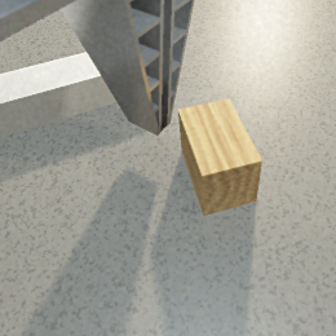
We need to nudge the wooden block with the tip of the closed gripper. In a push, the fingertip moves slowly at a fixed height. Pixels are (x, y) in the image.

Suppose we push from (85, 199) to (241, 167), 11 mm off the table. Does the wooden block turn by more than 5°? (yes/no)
yes
